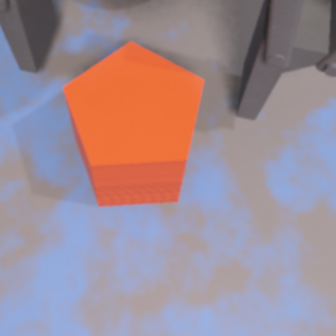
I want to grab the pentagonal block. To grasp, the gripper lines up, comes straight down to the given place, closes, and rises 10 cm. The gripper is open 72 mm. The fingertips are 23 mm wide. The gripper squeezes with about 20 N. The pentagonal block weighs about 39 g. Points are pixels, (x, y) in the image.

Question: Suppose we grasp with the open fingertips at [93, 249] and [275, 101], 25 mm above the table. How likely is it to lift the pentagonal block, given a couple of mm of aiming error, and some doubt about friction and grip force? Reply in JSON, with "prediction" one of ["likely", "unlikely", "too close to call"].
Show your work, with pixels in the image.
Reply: Way in: clear.
The fingers overlap it by 12 mm from their tips.
They meet a corner or a slope.
That's too steep for friction to hold.
Answer: {"prediction": "unlikely"}
